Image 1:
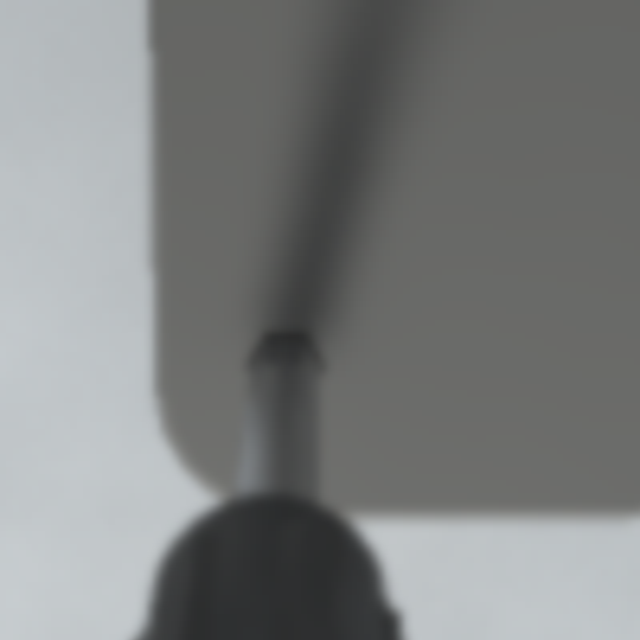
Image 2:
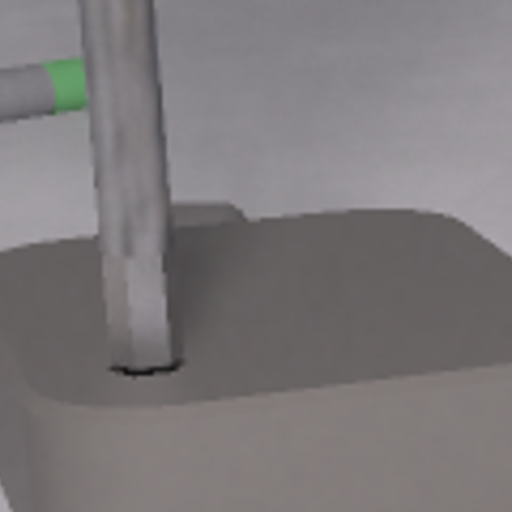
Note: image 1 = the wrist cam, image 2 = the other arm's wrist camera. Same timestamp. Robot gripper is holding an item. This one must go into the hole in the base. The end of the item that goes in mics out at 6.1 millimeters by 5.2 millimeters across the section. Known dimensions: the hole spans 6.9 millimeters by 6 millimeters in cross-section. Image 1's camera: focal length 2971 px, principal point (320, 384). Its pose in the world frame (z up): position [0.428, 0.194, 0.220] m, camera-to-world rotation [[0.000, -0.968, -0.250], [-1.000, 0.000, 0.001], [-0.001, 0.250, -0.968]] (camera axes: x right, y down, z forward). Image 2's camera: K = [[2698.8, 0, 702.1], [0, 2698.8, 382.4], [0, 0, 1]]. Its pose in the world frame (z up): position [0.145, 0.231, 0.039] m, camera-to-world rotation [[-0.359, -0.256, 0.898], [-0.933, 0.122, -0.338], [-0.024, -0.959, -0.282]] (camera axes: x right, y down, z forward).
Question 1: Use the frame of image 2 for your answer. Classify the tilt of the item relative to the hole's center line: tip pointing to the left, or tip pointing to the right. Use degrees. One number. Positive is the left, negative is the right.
0
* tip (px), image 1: (285, 367)
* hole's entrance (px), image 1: (285, 366)
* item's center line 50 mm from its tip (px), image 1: (273, 551)
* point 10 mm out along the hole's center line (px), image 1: (283, 396)
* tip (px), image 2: (147, 363)
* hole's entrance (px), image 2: (147, 365)
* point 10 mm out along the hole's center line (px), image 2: (138, 250)
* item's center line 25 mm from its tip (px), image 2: (122, 70)
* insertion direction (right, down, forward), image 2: [0.02, 0.96, 0.28]
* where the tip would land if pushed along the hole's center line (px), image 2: (148, 365)
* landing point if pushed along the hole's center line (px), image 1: (285, 366)
